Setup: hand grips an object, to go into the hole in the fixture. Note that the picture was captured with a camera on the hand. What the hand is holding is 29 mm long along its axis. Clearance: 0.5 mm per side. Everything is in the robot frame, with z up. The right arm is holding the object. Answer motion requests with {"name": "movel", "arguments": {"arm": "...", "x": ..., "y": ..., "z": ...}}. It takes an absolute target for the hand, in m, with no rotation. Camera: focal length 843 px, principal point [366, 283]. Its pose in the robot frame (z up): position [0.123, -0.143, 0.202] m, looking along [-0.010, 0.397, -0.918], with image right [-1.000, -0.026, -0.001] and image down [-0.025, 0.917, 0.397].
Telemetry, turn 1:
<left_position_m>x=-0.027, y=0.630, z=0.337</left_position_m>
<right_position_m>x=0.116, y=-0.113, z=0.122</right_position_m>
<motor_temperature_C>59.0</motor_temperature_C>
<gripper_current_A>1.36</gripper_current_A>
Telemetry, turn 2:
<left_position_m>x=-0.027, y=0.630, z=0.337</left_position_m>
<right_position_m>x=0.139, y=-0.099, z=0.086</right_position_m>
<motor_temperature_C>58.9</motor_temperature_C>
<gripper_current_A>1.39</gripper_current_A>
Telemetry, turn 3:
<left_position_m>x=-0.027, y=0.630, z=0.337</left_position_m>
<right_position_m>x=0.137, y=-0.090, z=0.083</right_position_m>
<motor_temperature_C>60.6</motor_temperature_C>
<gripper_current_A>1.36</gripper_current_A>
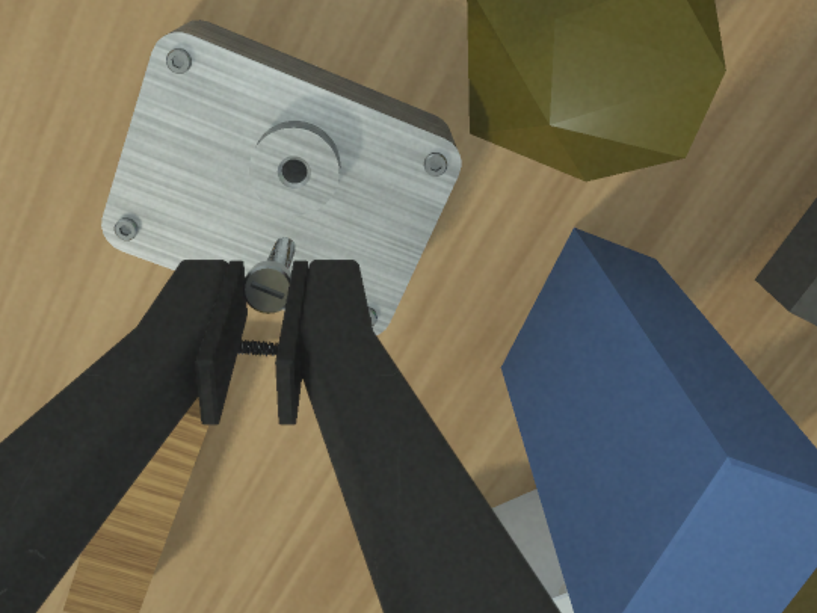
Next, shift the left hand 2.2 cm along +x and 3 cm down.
{"name": "movel", "arguments": {"arm": "left", "x": -0.005, "y": 0.630, "z": 0.307}}
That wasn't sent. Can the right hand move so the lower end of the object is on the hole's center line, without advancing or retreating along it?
{"name": "movel", "arguments": {"arm": "right", "x": 0.137, "y": -0.099, "z": 0.083}}
